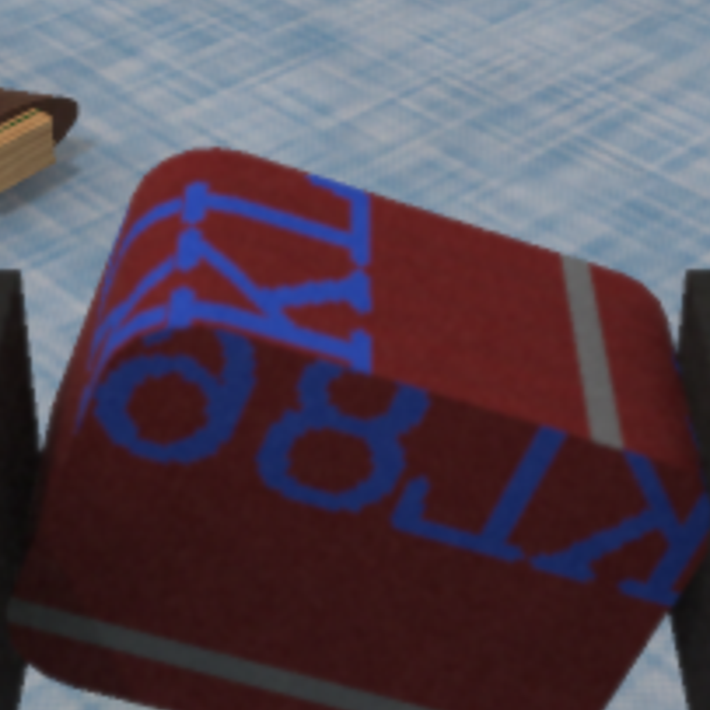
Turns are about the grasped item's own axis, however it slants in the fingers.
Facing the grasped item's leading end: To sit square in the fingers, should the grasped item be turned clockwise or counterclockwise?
clockwise

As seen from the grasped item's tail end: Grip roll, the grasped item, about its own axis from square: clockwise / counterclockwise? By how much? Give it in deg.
clockwise, 20.9°
